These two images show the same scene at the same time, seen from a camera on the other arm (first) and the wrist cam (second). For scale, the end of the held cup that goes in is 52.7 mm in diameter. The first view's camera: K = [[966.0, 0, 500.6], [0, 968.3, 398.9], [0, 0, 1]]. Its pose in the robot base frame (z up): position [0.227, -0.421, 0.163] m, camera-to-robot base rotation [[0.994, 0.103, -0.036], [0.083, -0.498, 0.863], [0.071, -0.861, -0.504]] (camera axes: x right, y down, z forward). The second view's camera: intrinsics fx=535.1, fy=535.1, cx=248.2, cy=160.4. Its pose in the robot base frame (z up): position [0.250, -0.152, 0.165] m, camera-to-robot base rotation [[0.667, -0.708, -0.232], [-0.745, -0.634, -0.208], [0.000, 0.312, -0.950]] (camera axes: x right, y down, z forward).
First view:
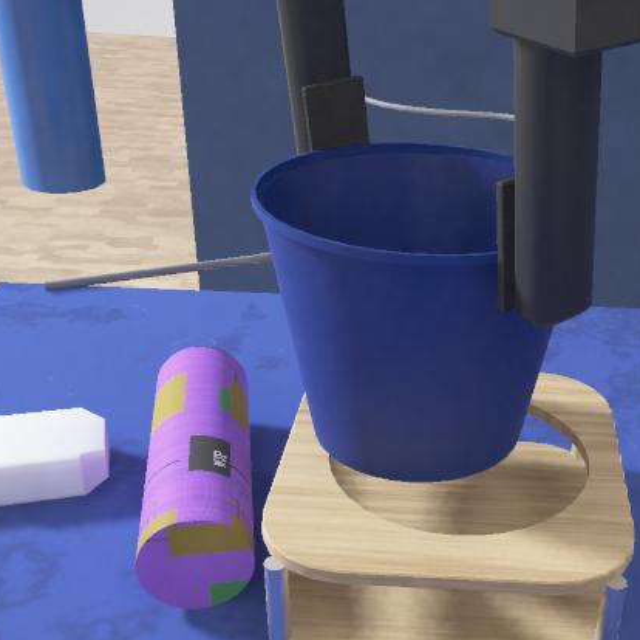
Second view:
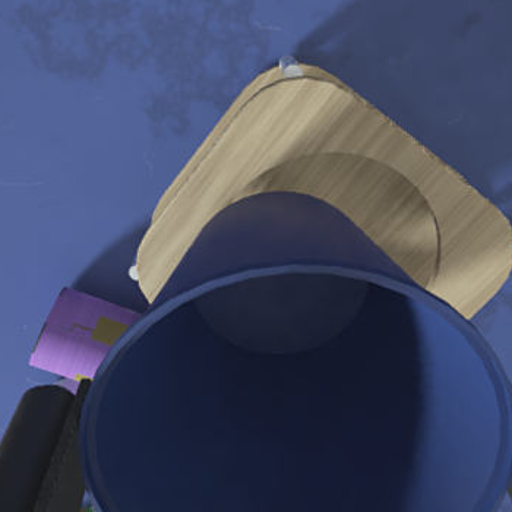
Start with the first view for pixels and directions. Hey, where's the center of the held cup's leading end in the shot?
[418, 423]
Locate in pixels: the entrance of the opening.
[460, 454]
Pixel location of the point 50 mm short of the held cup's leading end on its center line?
[424, 239]
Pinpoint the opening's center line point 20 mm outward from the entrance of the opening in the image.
[464, 385]
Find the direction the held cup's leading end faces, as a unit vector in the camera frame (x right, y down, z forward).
[-0.07, 0.86, 0.50]
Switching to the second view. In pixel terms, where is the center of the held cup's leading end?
[279, 277]
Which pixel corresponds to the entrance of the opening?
[327, 260]
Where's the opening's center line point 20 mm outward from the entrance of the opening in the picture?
[338, 299]
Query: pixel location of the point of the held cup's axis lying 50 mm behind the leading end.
[292, 410]
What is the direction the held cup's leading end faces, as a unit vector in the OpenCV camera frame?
[0.00, -0.31, 0.95]
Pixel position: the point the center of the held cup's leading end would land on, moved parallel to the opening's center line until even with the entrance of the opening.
[278, 272]
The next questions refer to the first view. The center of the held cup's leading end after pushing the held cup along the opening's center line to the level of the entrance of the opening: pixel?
[417, 432]
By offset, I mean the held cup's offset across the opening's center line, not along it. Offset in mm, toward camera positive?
-9.1 mm
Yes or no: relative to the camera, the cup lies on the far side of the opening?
Yes
